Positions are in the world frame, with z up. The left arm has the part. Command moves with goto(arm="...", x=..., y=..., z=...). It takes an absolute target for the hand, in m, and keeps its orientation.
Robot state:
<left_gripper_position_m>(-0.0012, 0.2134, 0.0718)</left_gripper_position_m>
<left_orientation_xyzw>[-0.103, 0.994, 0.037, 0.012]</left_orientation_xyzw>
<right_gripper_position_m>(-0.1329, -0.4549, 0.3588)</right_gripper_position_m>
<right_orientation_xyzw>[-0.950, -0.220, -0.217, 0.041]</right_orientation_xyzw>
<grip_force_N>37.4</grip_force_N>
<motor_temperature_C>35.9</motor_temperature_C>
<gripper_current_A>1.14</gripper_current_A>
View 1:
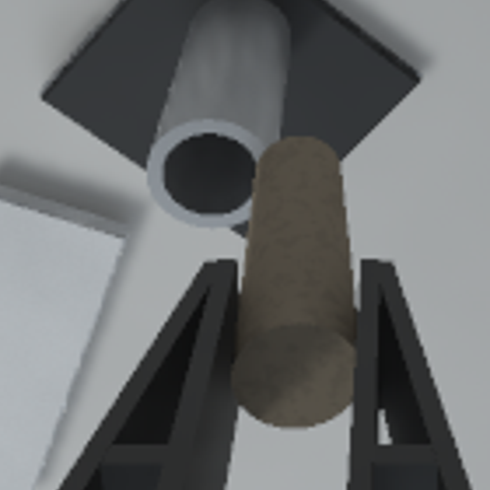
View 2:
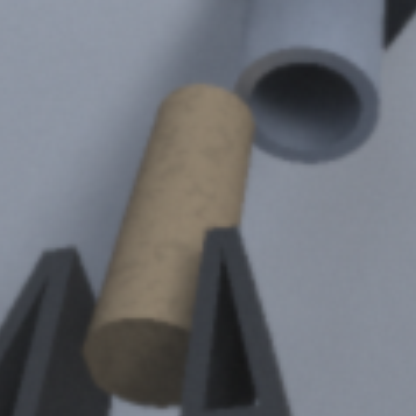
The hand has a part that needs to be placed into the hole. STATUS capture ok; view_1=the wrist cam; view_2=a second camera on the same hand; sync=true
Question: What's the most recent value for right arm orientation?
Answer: [-0.950, -0.220, -0.217, 0.041]
